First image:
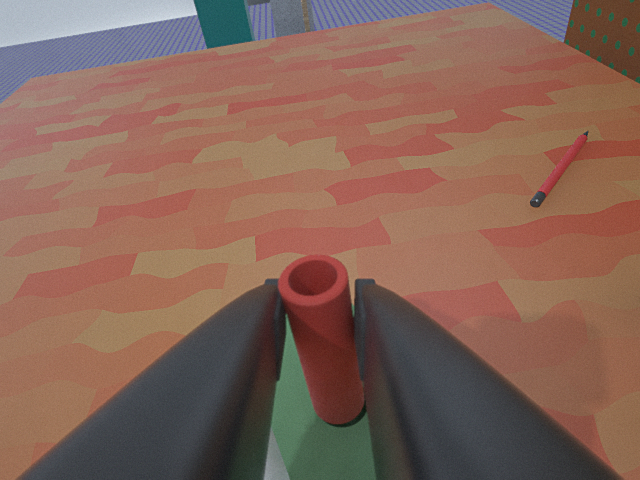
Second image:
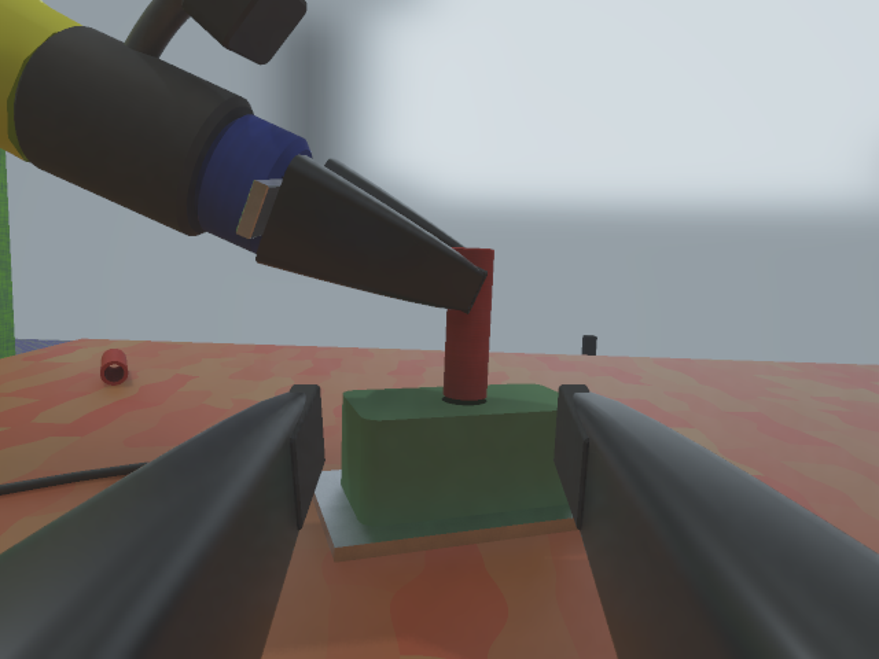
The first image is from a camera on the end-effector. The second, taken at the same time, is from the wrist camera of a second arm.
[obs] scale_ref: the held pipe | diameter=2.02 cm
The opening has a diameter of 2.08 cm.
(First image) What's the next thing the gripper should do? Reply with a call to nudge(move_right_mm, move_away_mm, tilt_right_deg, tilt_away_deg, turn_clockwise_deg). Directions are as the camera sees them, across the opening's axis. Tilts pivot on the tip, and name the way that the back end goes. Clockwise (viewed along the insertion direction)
nudge(1.3, -0.4, 0, 0, 0)
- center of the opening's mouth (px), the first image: (342, 401)
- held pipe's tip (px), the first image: (338, 398)
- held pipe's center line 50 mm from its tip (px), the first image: (320, 315)
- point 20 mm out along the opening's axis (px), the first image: (336, 373)
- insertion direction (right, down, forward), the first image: [0.13, 0.75, 0.65]
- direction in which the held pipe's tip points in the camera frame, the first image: [0.14, 0.75, 0.64]
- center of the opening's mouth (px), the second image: (464, 399)
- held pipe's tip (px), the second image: (464, 395)
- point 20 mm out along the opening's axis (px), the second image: (466, 356)
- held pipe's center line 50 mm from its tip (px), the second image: (470, 286)
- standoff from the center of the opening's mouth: 2.0 mm
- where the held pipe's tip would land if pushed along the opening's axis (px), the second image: (464, 399)
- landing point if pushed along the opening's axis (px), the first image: (338, 401)

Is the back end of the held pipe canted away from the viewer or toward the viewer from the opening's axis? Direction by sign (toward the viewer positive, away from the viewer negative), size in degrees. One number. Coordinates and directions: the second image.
-0.5
